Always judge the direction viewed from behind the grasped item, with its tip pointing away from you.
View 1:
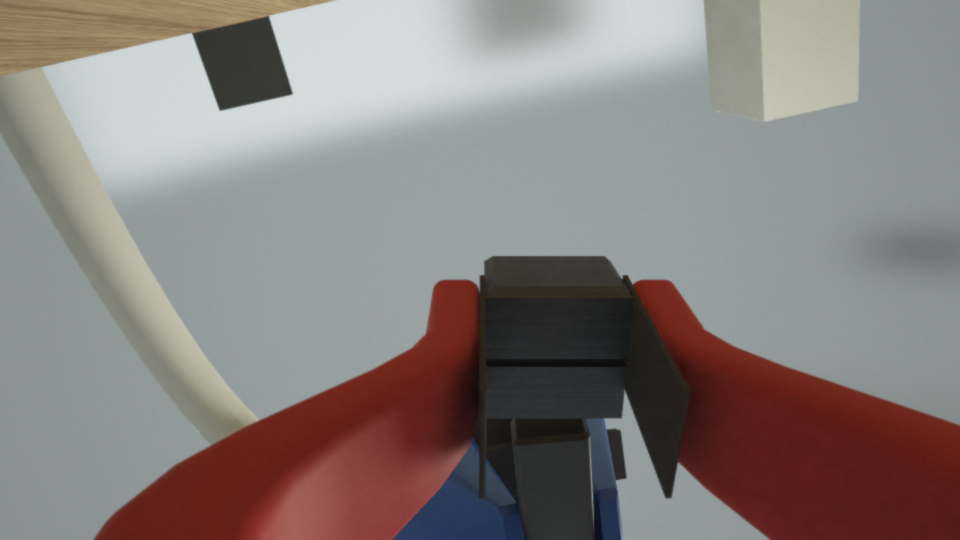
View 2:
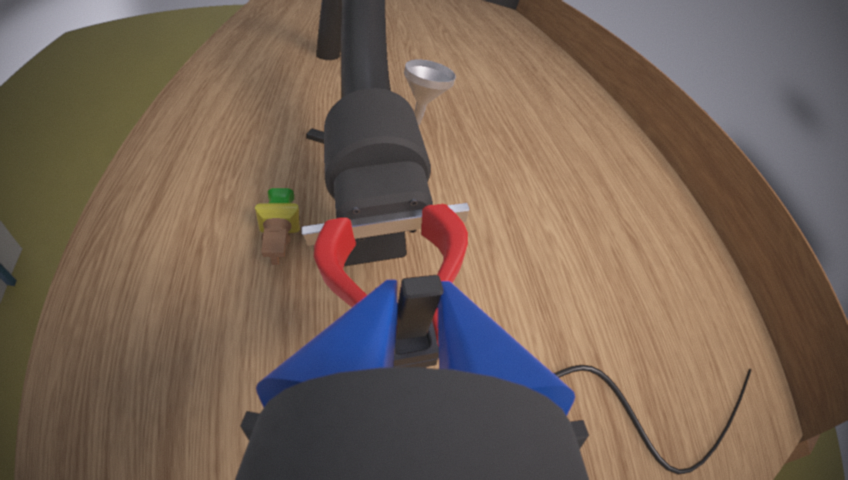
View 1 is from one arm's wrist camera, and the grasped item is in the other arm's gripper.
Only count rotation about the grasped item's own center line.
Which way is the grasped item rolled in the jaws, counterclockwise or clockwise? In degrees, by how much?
Counterclockwise, 12.8°
